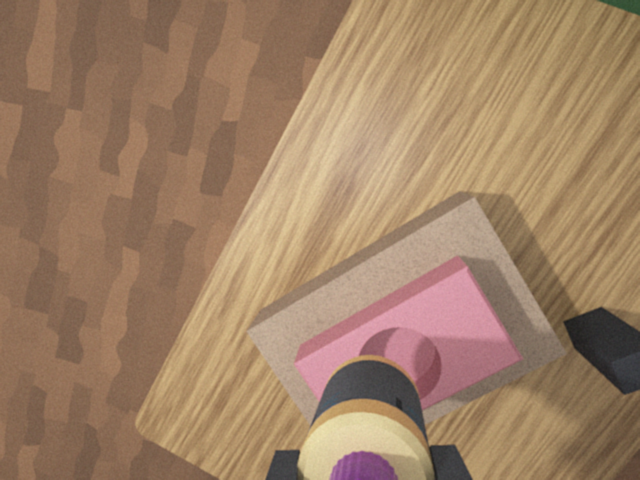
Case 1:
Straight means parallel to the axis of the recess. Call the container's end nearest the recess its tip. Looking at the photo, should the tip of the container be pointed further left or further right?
It should be pointed further left.
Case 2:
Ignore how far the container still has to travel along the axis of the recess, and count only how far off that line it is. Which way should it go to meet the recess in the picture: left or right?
Right
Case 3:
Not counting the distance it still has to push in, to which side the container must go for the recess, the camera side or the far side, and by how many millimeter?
To the far side, 3.0 mm.
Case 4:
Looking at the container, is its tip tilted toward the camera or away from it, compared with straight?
away
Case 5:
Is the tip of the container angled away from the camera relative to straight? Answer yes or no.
yes
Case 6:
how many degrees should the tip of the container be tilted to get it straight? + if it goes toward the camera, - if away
+9°
